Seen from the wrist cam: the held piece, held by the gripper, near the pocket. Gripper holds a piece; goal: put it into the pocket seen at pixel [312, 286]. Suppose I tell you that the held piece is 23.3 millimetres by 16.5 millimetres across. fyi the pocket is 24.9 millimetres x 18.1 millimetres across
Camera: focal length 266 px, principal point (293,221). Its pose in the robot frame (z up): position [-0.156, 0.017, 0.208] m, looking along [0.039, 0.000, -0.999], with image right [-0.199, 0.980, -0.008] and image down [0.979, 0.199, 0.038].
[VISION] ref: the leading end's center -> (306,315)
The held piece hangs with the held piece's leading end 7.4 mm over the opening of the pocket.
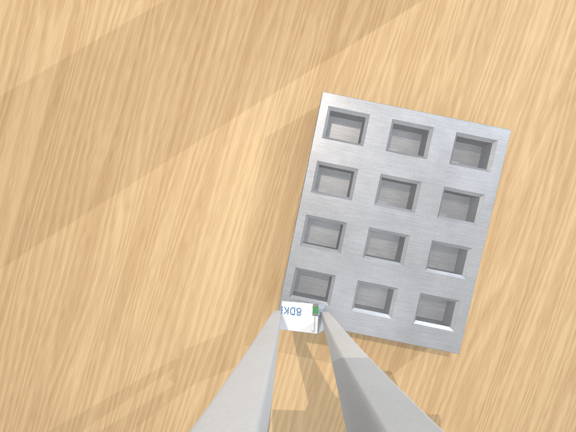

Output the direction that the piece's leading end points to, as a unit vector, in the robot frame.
[0.25, 0.33, -0.91]
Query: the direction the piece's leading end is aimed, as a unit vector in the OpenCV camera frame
[0.28, 0.28, 0.92]
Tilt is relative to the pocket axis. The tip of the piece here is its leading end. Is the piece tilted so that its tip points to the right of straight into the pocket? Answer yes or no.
yes
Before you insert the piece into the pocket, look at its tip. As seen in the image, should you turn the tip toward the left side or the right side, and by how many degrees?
The left side, 13 degrees
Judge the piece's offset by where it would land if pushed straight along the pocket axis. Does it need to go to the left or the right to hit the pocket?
right
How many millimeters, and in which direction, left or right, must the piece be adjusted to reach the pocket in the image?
6.8 mm, right
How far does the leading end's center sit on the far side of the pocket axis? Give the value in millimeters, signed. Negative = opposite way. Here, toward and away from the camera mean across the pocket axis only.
16.3
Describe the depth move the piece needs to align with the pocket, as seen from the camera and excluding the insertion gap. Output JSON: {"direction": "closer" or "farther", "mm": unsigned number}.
{"direction": "closer", "mm": 16.3}
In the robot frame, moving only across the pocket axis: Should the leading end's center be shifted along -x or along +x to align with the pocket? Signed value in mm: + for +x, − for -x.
-17.6
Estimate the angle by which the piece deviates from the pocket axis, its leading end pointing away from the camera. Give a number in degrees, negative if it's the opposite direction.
21
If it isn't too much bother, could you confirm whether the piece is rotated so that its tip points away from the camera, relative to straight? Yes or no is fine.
Yes
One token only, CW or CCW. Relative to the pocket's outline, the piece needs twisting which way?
CW
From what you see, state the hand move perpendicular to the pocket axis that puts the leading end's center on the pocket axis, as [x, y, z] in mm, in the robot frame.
[-17.6, 0.6, 0.0]
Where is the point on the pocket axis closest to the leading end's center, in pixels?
(313,289)
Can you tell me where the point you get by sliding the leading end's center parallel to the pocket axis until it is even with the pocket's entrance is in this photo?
(306,311)
